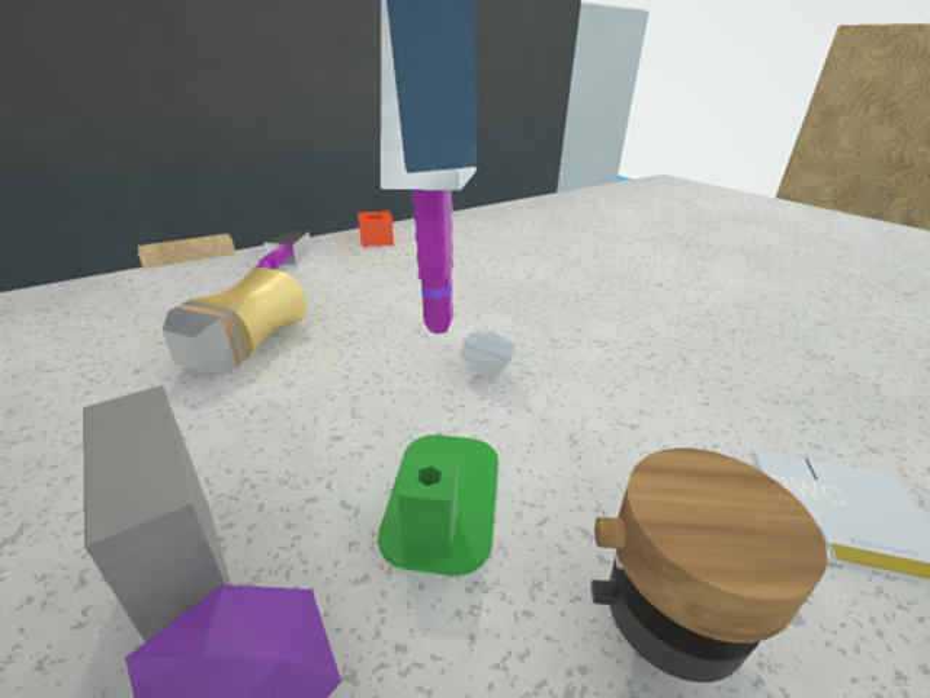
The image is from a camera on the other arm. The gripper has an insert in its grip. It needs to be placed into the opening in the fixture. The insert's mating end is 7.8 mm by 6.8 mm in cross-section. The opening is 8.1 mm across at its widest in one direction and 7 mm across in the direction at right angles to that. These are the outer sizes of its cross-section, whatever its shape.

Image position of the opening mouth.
(429, 475)
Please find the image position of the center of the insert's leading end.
(439, 329)
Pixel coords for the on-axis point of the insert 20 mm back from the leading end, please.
(435, 253)
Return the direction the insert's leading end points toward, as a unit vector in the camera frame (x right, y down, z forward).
[0.01, 0.87, 0.49]
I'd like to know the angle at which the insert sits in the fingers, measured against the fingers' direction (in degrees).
5
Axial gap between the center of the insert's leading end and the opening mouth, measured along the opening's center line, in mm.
48 mm
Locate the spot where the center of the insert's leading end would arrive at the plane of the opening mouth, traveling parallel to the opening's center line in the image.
(439, 466)
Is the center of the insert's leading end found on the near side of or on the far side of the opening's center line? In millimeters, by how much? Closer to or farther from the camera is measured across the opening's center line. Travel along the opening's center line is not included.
4 mm to the far side
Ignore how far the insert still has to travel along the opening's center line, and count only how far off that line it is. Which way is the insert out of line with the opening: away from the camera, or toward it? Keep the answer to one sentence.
It is out of line away from the camera.
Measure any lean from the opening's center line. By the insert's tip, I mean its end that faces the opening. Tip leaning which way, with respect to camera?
Toward the camera.
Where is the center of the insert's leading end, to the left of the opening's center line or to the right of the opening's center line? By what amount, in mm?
3 mm right
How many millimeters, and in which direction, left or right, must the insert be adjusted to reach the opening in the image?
3 mm, left
